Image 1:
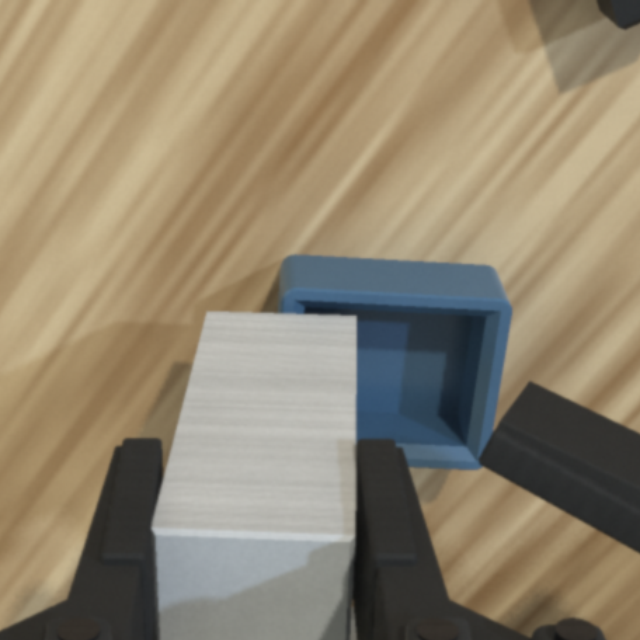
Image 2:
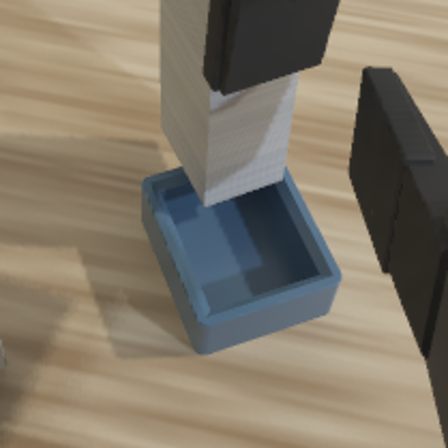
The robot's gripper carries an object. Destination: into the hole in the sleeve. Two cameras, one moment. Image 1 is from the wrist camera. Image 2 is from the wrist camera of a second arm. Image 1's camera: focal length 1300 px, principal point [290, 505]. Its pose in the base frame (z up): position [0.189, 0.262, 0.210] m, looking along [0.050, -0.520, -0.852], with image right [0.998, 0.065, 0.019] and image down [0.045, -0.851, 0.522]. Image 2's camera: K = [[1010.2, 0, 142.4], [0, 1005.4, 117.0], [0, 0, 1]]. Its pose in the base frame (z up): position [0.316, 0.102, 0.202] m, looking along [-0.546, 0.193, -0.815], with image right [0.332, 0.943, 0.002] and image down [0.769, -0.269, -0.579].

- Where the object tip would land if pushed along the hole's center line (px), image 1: [281, 362]
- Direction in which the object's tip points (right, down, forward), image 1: [0.05, -0.52, 0.86]

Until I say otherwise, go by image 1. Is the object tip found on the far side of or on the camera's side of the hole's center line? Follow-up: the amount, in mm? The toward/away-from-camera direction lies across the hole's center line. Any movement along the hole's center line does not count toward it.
6.7 mm to the camera's side

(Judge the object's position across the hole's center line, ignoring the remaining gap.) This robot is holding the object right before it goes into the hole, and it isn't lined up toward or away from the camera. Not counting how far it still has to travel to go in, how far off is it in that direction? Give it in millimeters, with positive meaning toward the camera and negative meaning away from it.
+6.7 mm
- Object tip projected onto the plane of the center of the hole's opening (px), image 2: [219, 156]

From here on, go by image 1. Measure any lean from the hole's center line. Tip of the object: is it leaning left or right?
Right.

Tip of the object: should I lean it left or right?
Left.
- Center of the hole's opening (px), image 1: [388, 383]
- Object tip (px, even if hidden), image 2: [220, 154]

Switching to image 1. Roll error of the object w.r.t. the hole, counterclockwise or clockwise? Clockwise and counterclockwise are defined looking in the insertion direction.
Counterclockwise

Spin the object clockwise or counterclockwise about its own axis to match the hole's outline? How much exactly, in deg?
2.9 degrees clockwise
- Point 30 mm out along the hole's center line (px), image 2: [250, 155]

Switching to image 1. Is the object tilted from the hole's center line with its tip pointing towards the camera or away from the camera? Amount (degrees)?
0.8 degrees away
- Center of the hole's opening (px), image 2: [238, 227]
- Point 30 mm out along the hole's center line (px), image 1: [404, 467]
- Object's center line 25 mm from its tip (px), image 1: [273, 430]
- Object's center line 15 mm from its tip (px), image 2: [222, 114]
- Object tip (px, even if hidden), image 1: [281, 364]

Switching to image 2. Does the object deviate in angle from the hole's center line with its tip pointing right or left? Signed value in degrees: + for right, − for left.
1.7
